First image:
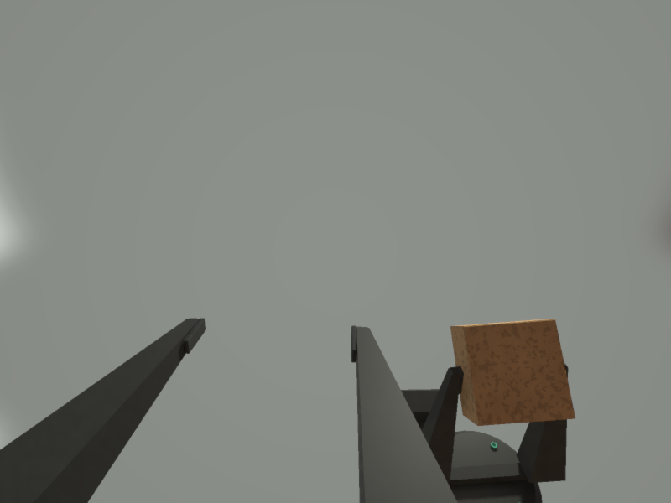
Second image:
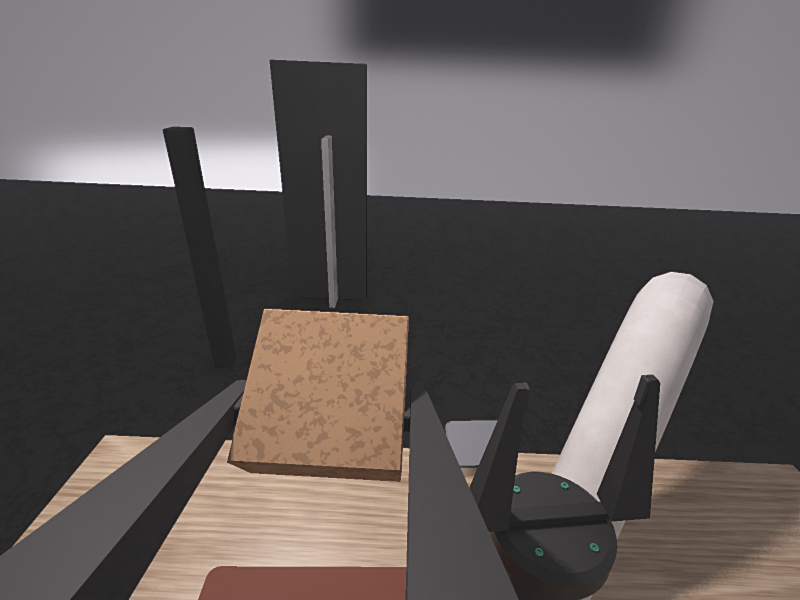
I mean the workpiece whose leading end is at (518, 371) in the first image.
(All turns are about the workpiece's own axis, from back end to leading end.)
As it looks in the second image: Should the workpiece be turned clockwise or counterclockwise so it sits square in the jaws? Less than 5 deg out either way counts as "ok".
ok
